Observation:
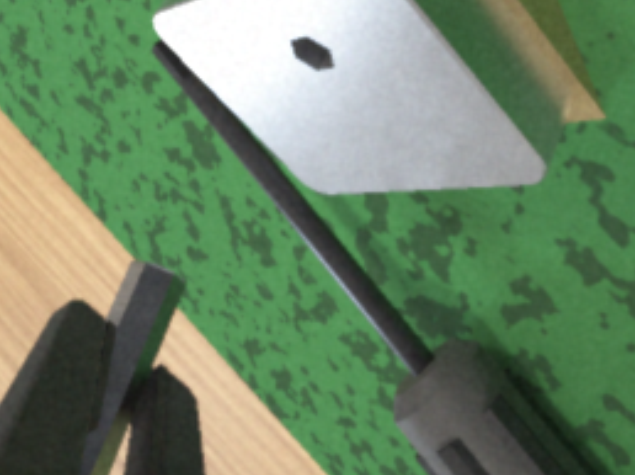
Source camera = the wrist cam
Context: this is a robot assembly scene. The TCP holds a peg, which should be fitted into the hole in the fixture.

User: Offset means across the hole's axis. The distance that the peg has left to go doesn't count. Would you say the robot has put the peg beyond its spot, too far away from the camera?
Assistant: Yes

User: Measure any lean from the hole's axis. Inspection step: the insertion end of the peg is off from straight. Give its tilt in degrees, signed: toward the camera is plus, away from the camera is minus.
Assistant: 8°

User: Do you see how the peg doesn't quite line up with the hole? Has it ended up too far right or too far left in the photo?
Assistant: It's ended up too far left.

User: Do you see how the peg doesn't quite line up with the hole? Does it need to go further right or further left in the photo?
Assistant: It needs to go further right.

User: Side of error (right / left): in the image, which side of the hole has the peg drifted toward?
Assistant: Left

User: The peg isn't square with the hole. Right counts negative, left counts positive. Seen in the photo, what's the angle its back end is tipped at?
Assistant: -10°

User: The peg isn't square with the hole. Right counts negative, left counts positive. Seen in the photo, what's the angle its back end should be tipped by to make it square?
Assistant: 10°
